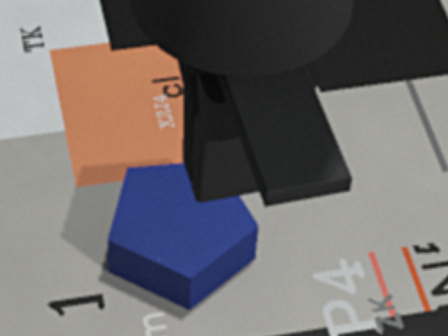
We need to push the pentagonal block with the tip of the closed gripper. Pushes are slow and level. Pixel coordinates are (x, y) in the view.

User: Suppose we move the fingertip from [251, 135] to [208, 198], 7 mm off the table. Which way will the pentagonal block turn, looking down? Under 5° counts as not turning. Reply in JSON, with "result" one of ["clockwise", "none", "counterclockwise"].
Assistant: {"result": "none"}

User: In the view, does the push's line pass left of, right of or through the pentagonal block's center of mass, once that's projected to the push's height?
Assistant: Through it

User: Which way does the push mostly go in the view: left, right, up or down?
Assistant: down
